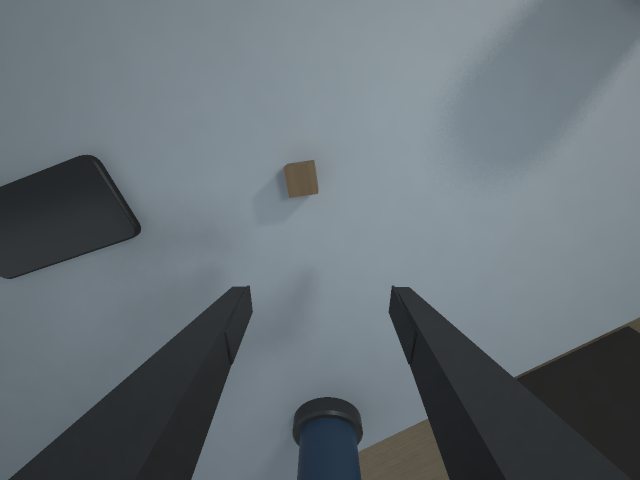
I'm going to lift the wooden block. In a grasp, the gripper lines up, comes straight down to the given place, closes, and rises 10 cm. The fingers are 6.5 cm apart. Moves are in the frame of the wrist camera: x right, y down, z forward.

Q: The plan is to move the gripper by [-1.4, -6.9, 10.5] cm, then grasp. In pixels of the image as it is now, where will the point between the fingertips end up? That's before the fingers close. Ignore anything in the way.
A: [304, 193]

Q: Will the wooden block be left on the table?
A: No
